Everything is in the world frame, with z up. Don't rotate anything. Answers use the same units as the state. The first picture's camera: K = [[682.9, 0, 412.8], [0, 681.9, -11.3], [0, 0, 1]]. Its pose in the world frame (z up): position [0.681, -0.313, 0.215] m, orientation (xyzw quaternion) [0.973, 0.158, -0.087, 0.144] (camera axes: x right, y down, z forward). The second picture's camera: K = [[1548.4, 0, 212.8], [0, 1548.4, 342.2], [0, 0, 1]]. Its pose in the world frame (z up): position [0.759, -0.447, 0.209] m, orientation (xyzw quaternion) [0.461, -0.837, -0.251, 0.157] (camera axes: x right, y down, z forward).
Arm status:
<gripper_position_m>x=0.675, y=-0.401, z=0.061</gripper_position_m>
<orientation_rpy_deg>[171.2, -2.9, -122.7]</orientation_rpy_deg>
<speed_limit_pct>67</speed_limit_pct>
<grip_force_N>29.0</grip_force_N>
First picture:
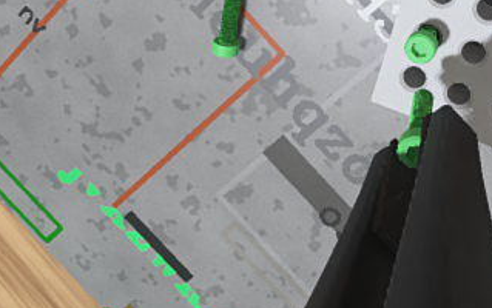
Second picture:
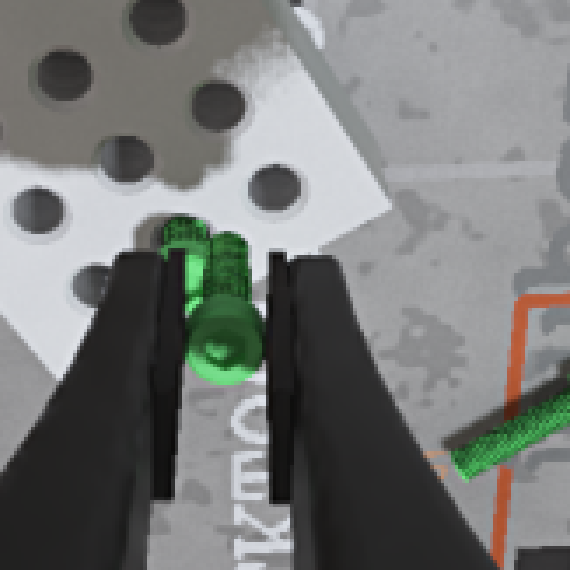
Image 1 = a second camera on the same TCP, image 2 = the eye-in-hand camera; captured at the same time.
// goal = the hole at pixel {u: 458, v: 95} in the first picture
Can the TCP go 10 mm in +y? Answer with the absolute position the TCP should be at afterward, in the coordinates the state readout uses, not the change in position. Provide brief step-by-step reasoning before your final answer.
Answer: Now at x=0.675, y=-0.401, z=0.061
Move by x=0.000, y=0.010, z=0.000
x: 0.675 + 0.000 = 0.675
y: -0.401 + 0.010 = -0.391
z: 0.061 + 0.000 = 0.061
Final answer: x=0.675, y=-0.391, z=0.061
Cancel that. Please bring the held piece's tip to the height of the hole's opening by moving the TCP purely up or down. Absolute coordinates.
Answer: x=0.675, y=-0.401, z=0.041
